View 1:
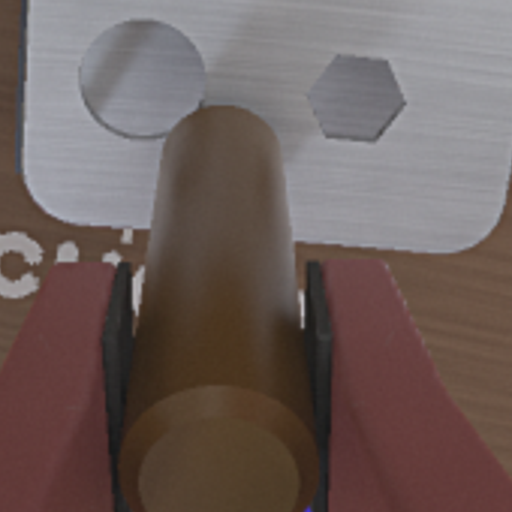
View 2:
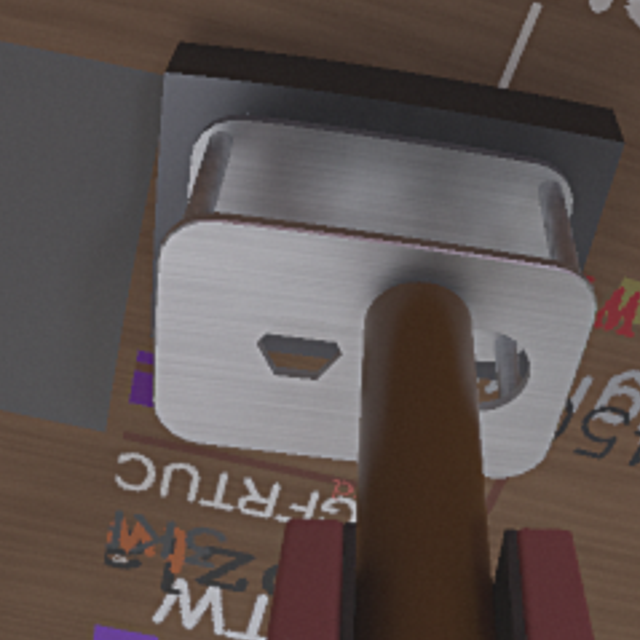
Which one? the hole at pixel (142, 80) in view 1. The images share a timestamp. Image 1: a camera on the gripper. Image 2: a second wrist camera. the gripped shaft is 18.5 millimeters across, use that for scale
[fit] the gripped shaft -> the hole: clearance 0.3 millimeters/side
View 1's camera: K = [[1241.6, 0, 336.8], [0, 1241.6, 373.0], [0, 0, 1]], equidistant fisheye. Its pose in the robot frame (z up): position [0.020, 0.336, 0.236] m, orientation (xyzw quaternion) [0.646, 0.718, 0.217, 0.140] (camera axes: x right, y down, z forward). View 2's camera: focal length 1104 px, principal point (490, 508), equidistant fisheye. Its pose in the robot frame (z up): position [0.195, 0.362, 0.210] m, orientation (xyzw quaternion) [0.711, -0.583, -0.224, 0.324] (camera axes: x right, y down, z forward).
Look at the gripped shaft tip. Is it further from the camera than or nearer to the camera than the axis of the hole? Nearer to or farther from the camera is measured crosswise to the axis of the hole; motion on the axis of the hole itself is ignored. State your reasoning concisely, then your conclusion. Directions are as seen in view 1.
View 1: tip at (221, 158), hole at (142, 80)
View 2: tip at (417, 319), hole at (477, 372)
Let g be the gap along the axis, d the offset away from view 1's camera, and s the offset to the right in view 1
s ≈ 13.3 mm
In view 1 it looks 8.8 mm out along the axis: 0.28 g + 0.95 d - 0.12 s = 8.8
In view 2 it looks -9.9 mm out along the axis: 0.63 g - 0.74 d - 0.23 s = -9.9
Solving: g = 1.5 mm, d = 10.5 mm
Final answer: further
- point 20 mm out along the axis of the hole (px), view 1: (132, 121)
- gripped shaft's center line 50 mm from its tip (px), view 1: (219, 304)
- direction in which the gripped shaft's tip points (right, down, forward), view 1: [-0.08, -0.49, 0.87]
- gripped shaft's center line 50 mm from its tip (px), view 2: (421, 535)
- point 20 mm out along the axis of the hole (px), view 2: (483, 447)
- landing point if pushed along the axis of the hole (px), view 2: (417, 314)
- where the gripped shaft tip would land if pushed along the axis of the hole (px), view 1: (222, 155)
